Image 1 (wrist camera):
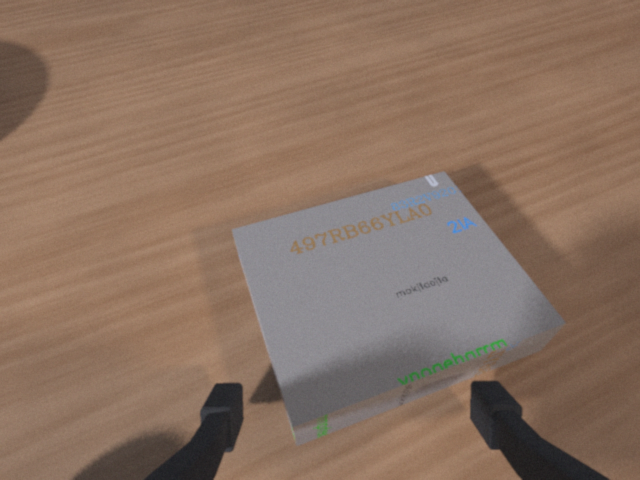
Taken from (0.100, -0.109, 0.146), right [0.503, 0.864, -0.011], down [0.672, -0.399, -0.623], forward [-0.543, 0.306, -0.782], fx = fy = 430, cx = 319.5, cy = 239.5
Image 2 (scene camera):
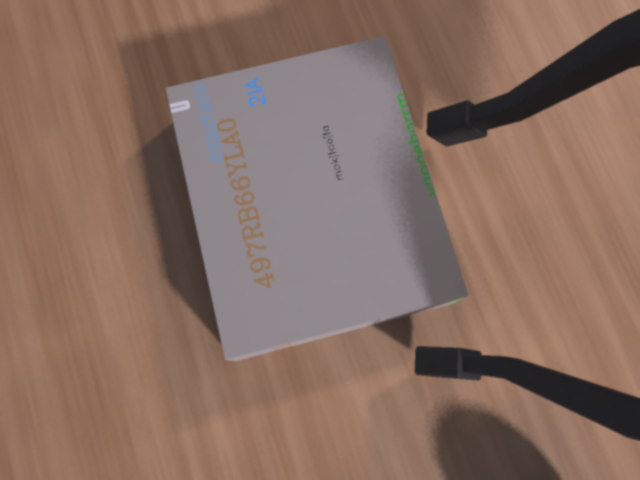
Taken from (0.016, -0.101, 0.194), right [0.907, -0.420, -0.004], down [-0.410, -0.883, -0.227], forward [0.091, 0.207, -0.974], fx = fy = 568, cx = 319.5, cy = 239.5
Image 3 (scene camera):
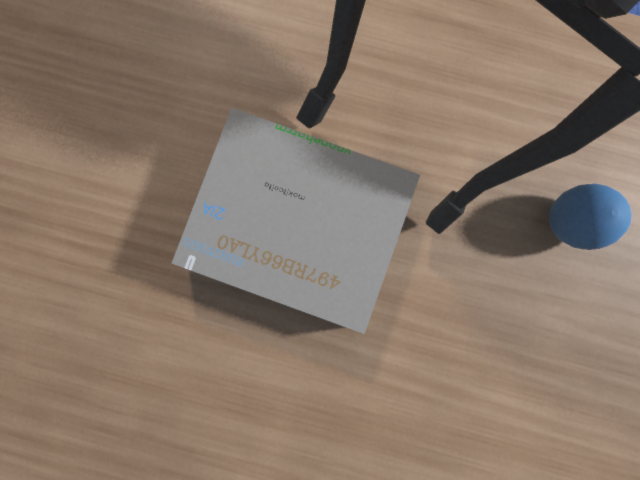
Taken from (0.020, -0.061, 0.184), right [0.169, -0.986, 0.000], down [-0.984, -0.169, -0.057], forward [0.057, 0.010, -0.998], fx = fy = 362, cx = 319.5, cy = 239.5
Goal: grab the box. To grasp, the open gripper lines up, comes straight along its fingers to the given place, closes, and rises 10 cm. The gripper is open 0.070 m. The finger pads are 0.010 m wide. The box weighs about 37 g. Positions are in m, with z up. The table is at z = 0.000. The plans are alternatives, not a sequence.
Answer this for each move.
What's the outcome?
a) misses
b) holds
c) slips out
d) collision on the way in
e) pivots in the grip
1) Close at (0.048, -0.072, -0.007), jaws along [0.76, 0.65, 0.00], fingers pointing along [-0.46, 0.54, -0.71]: d
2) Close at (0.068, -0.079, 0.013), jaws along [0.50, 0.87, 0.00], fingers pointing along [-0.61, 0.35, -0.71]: c
